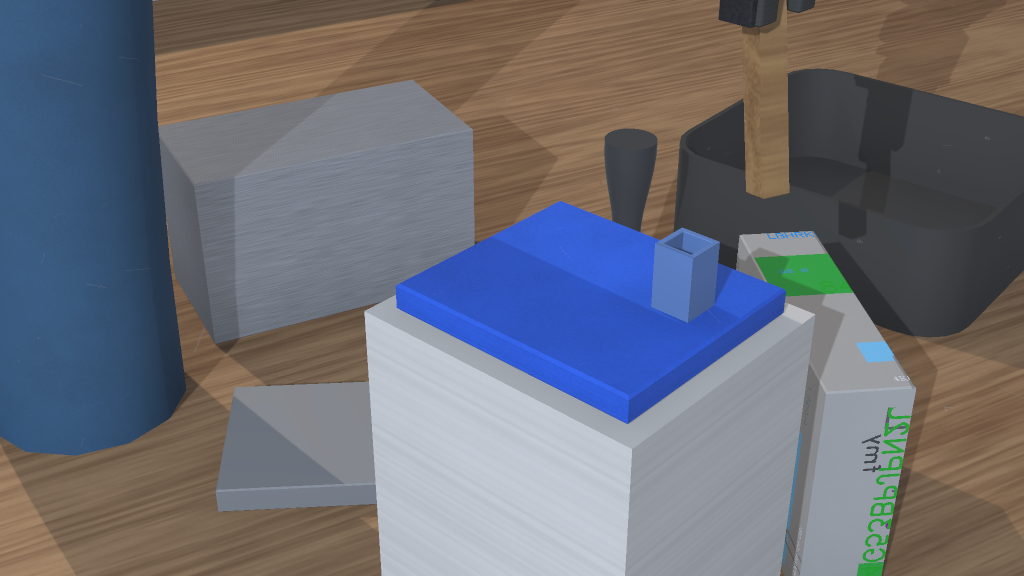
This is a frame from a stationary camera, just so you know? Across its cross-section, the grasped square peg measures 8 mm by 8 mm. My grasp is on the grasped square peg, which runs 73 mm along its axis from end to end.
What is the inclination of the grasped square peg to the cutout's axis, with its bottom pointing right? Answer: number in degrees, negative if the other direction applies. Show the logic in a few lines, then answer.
Bottom at (767, 193)
30 mm back along its center line: (765, 79)
If it were straight, that would be at (779, 85)
The difference has a component of 14.1 px left
At about 4.05 px/mm, that's 14.1 / 4.05 = 3.5 mm
Its back end leans asin(3.5 / 30) = 7° that way, so its bottom points right
Answer: 7
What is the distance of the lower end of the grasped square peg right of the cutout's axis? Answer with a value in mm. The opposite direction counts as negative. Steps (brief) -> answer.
Bottom at (767, 193), cutout at (687, 242)
Gap along the axis ≈ 8.8 mm
Pushed straight in, it lands at (764, 223)
Its miss has a component of 74.7 px right
Scale that way ≈ 3.89 px/mm
Offset = 74.7 / 3.89 = 19.2 mm
Answer: 19.2
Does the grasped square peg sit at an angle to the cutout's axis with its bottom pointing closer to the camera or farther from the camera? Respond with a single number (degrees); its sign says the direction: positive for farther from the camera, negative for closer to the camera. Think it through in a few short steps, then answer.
If it were straight, the grasped square peg would be seen about 64° from end-on
It's seen about 74° from end-on
Its back end leans 74 - 64 = 10° farther from the camera, so its bottom points closer to the camera
Answer: -10
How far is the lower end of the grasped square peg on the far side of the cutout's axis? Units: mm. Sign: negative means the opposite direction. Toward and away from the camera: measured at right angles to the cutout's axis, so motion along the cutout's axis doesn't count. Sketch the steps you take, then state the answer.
Bottom at (767, 193), cutout at (687, 242)
Gap along the axis ≈ 8.8 mm
Pushed straight in, it lands at (764, 223)
Its miss has a component of 25.5 px farther from the camera
Scale that way ≈ 1.78 px/mm
Offset = 25.5 / 1.78 = 14.3 mm
Answer: 14.3
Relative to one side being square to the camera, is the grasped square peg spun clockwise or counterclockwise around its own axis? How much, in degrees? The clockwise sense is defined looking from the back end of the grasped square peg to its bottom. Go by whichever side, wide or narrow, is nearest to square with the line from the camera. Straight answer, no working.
counterclockwise, 34 deg
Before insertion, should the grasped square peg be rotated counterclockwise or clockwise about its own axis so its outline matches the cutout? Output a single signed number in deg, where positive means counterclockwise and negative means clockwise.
23
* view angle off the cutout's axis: 62 deg
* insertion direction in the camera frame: [0.00, 0.86, 0.51]
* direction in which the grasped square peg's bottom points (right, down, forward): [0.09, 0.94, 0.34]
